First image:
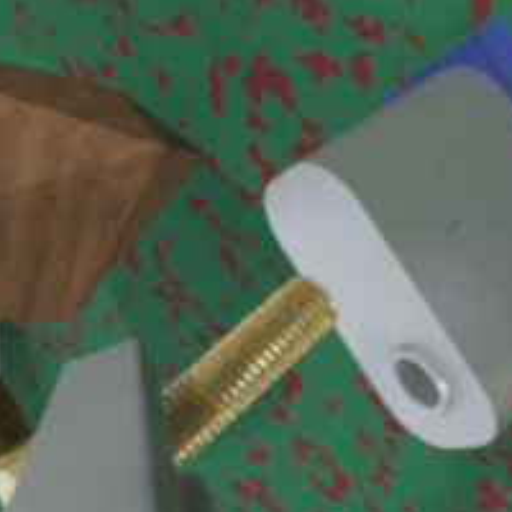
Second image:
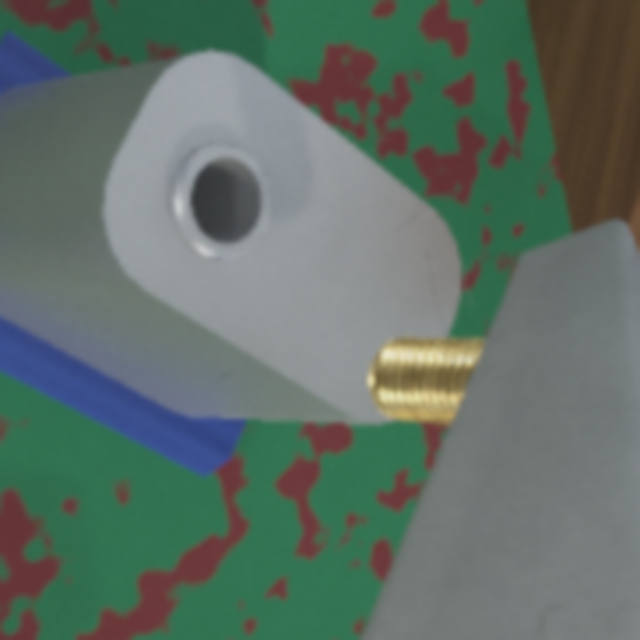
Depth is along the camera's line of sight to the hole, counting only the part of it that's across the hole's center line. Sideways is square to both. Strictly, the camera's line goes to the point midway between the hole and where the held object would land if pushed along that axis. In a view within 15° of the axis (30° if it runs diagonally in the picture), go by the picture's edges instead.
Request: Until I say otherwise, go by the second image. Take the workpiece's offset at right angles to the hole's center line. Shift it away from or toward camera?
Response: Toward

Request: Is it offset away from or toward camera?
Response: Away

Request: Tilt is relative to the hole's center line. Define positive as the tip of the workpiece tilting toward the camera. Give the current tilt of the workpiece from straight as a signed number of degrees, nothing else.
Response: -6

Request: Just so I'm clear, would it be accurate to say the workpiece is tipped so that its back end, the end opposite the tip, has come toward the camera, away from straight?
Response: Yes

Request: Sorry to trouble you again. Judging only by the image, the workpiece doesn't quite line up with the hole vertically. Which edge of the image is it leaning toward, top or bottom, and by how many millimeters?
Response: Bottom, 18 mm

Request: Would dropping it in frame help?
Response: No

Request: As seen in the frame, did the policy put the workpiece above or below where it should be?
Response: Below
